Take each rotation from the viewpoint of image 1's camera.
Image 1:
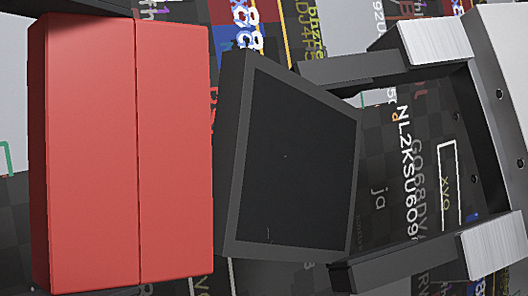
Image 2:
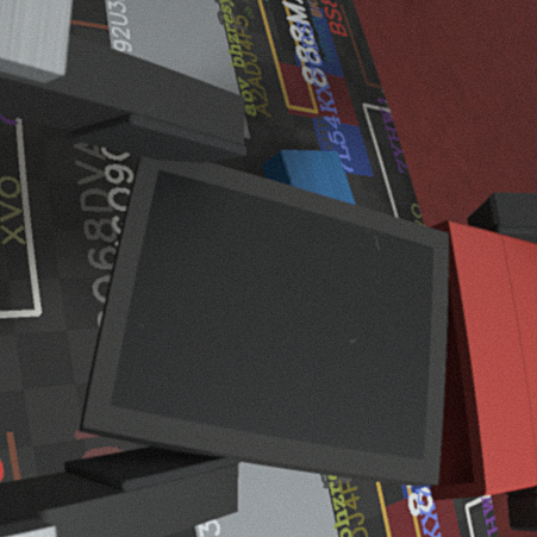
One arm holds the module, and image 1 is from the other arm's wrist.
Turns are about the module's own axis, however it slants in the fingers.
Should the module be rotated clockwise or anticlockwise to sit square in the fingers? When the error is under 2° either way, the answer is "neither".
Anticlockwise
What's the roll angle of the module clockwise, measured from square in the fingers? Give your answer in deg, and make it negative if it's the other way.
16.9
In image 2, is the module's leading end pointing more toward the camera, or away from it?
Away
